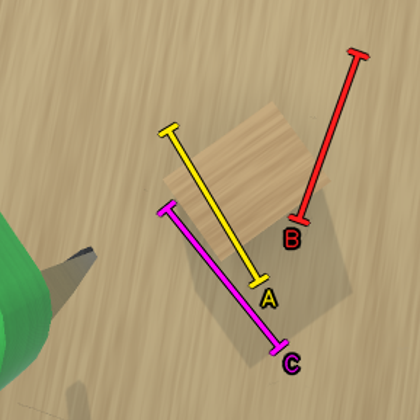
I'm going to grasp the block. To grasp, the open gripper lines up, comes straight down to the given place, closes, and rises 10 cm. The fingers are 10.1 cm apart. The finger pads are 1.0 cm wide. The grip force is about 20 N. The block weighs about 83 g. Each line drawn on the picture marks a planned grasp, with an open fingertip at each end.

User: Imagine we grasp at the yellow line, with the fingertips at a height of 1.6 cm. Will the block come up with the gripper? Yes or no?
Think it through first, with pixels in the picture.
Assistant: Open fingertips: (168, 130) and (258, 281)
Way in: clear.
The fingers overlap it by 1.9 cm from their tips.
Width at the pads: 5.4 cm
Once gripped, the pads press on it about 5° from head-on.
Weight: about 83 g
Center of mass: (246, 181), 2.4 cm horizontally from the middle of where it's gripped
The pads can hold that.
Answer: Yes
